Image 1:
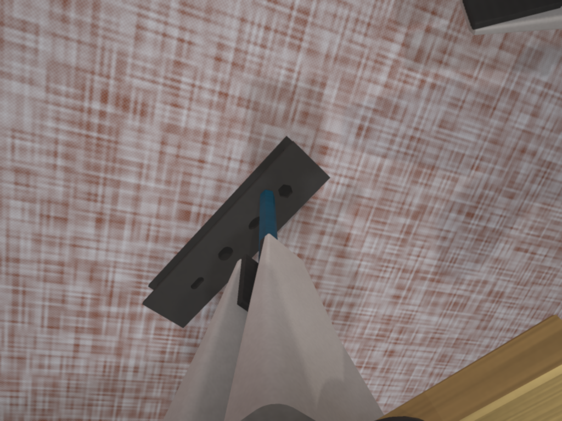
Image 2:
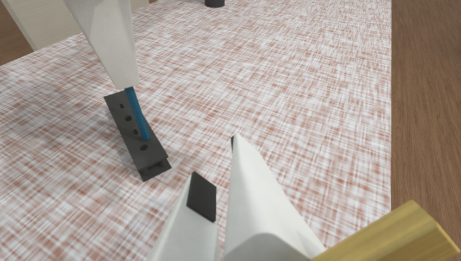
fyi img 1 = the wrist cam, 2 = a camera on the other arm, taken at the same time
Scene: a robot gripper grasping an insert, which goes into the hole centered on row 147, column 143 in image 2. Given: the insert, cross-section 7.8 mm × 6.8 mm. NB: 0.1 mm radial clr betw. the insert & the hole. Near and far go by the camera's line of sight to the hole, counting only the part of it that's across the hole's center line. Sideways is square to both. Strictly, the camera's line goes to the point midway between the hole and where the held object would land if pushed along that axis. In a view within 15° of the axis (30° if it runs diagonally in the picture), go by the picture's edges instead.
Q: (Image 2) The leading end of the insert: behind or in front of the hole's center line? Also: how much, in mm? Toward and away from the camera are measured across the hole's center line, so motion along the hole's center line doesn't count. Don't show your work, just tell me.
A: Behind, 8.3 mm
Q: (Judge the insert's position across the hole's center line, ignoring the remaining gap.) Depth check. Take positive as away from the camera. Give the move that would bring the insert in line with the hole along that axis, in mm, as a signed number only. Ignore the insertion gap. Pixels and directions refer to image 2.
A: -8.3
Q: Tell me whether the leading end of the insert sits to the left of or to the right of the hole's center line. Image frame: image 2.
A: Right
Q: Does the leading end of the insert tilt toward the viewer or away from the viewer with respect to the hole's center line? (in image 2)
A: Toward
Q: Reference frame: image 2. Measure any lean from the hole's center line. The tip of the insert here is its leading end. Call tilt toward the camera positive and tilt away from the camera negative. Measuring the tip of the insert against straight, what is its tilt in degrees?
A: +9°
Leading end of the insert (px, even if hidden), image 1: (267,195)
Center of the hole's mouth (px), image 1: (285,191)
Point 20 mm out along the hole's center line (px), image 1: (293,204)
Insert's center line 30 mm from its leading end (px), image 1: (268,223)
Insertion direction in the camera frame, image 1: [-0.18, -0.36, 0.92]
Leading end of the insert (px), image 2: (146,138)
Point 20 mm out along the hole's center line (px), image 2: (137,132)
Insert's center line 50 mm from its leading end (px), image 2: (130,91)
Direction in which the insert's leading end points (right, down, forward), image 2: [0.05, 0.79, 0.61]
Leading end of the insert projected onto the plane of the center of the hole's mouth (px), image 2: (147,139)
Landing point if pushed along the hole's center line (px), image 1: (266,194)
